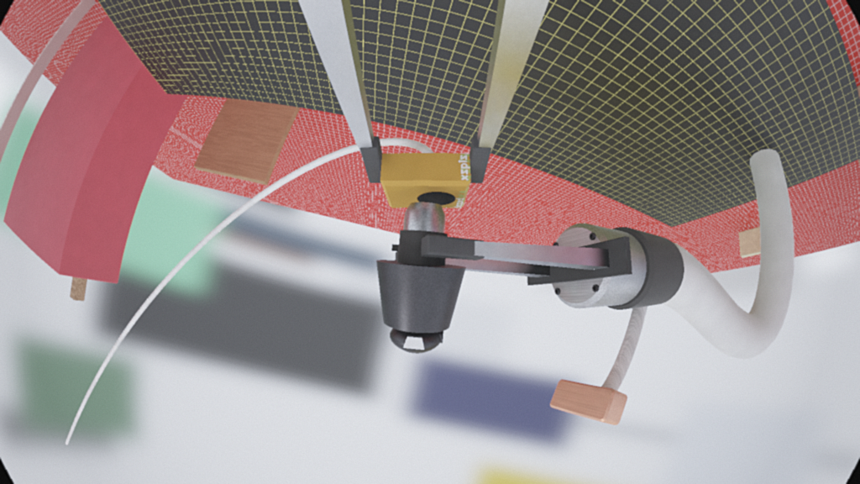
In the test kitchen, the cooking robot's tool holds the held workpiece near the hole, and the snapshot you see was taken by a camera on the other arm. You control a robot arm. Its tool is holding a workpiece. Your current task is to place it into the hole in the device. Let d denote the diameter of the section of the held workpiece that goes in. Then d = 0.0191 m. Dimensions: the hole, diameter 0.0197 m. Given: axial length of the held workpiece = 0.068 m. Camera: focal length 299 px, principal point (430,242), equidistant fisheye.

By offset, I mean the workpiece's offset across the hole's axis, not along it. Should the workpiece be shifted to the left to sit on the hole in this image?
No

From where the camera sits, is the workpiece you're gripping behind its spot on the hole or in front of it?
In front

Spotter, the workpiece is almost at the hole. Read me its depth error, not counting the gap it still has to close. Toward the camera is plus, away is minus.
+11.4 mm

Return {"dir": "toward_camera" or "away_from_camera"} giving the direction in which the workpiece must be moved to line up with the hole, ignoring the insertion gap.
{"dir": "away_from_camera"}

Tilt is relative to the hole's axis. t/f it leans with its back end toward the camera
false

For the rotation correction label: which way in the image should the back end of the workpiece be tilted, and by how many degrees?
Right, 4°

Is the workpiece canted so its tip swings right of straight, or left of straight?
Right

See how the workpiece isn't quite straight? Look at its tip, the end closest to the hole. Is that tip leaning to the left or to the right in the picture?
Right
